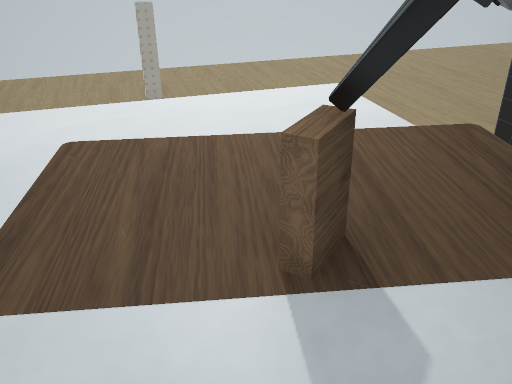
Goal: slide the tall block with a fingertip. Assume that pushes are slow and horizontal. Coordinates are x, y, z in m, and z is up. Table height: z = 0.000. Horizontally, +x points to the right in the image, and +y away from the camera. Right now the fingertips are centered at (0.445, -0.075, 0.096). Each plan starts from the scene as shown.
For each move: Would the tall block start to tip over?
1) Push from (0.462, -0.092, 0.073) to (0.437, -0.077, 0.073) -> Yes
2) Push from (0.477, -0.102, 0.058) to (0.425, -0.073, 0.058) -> Yes
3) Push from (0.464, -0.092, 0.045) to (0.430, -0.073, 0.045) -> Yes
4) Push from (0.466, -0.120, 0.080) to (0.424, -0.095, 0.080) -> Yes
